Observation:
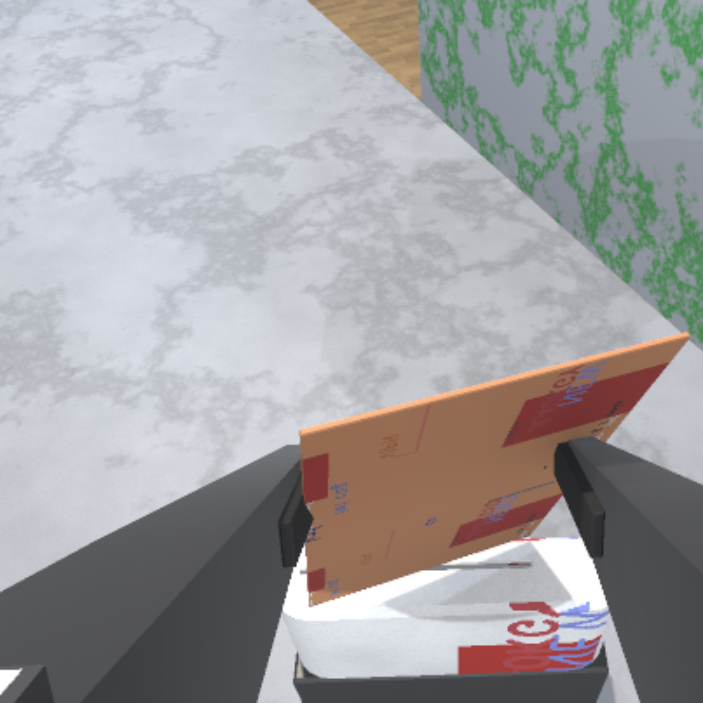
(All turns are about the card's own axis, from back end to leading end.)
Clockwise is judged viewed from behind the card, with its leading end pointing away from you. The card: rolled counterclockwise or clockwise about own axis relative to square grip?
counterclockwise
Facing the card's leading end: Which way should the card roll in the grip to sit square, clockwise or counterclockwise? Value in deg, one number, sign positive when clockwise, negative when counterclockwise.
-19
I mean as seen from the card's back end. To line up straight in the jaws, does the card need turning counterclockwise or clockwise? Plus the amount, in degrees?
clockwise, 19°
